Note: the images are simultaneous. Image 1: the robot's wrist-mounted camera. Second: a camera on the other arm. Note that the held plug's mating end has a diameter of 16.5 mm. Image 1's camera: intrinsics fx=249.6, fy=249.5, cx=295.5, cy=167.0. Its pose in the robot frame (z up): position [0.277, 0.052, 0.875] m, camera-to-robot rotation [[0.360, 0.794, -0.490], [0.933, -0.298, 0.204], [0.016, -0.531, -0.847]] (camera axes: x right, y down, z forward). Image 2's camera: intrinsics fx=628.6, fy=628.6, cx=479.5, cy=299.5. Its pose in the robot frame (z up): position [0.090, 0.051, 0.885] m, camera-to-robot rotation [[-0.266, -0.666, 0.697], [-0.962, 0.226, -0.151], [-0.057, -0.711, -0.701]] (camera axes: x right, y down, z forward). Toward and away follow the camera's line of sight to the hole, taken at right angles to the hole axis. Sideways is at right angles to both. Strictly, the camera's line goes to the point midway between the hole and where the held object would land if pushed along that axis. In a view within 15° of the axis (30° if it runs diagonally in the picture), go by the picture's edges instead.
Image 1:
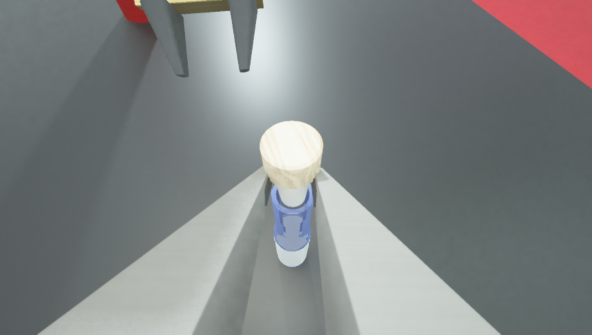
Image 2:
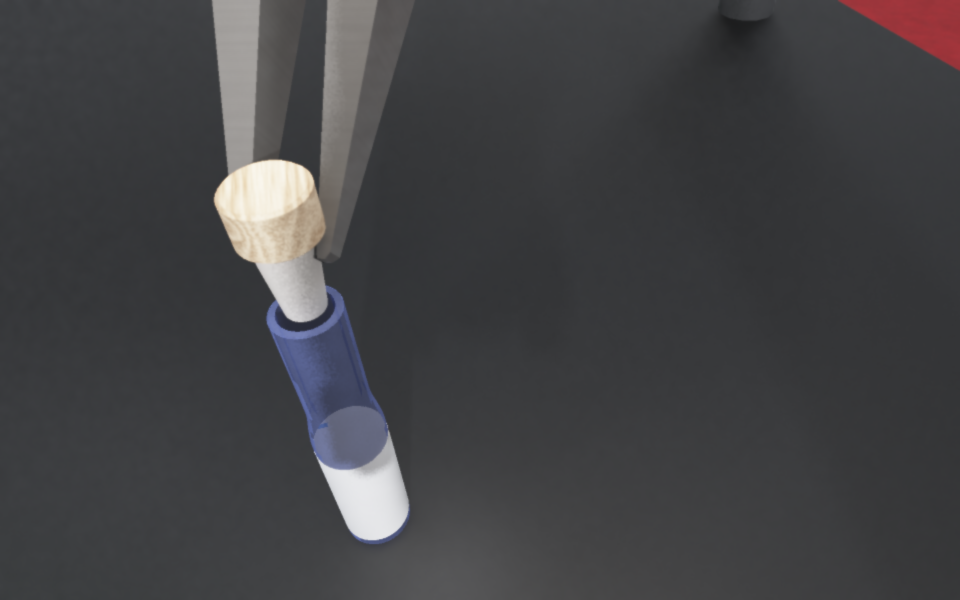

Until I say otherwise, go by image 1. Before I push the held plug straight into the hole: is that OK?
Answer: Not yet. Tilt the held plug's upper end 2.1° towards the camera, pivoting on its lower end. Shift the held plug 1.2 mm away from the camera. Then push it straight in.
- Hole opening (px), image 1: (292, 193)
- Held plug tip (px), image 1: (292, 195)
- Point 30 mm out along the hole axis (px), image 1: (293, 160)
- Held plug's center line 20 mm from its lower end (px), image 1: (292, 174)
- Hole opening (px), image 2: (305, 309)
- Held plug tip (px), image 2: (305, 305)
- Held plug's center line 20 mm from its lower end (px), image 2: (287, 253)
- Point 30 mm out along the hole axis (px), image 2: (274, 225)
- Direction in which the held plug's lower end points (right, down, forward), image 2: [0.04, 0.68, 0.73]
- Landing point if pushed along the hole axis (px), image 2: (306, 306)
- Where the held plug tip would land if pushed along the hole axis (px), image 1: (292, 195)
